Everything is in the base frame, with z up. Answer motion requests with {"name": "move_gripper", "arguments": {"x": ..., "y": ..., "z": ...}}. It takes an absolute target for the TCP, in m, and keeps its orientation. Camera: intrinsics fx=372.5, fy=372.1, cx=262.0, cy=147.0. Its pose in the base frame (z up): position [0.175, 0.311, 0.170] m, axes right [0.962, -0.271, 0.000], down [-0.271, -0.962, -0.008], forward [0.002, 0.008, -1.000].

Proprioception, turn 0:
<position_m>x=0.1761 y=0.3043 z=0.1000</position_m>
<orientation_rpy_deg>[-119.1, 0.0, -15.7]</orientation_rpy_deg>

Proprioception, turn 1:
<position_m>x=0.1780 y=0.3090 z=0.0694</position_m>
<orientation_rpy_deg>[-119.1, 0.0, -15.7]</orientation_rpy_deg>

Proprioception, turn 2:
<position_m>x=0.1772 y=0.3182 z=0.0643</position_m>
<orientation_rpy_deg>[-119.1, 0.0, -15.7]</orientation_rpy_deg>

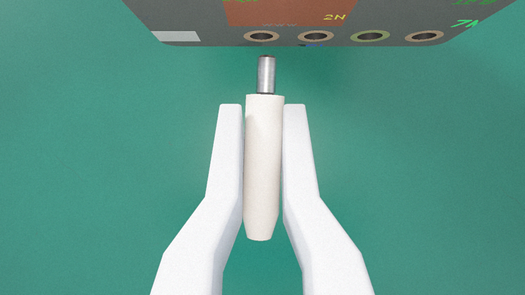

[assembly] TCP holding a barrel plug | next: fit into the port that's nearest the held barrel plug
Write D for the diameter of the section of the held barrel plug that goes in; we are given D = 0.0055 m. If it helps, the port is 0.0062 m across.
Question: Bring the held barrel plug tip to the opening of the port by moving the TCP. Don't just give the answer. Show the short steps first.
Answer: Now at x=0.1772 y=0.3182 z=0.0643
Move by x=-0.0003 y=0.0046 z=0.0034
x: 0.1772 - 0.0003 = 0.1769
y: 0.3182 + 0.0046 = 0.3228
z: 0.0643 + 0.0034 = 0.0677
Answer: {"name": "move_gripper", "arguments": {"x": 0.1769, "y": 0.3228, "z": 0.0677}}
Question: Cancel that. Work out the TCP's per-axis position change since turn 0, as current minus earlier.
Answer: x=0.0011 y=0.0139 z=-0.0357
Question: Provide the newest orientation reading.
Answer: [-119.1, 0.0, -15.7]
